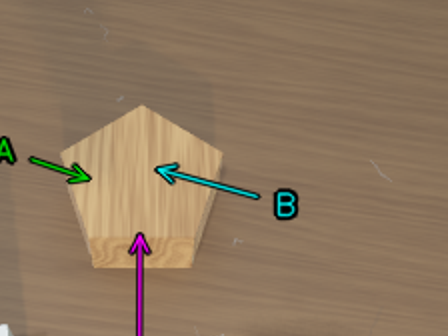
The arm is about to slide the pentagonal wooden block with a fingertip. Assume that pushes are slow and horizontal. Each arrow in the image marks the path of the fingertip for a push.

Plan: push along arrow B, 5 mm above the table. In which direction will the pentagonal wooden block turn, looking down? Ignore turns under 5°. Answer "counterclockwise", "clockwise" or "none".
counterclockwise
